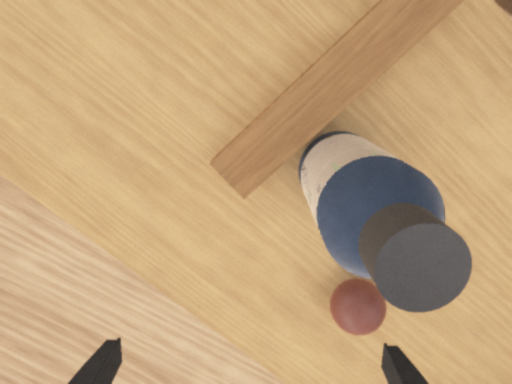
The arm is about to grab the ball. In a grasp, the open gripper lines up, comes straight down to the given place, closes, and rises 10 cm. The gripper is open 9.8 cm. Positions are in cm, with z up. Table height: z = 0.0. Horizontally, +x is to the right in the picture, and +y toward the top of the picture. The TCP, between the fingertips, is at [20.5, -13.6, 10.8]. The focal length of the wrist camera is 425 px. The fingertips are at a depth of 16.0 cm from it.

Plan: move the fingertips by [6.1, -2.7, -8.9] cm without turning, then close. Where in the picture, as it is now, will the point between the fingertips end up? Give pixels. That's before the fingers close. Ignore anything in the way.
[356, 298]

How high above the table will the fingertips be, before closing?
1.9 cm

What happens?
It's held firmly, and lifts cleanly.

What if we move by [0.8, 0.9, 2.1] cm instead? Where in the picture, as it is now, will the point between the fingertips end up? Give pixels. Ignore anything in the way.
[274, 369]

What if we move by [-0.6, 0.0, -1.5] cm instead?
[236, 328]
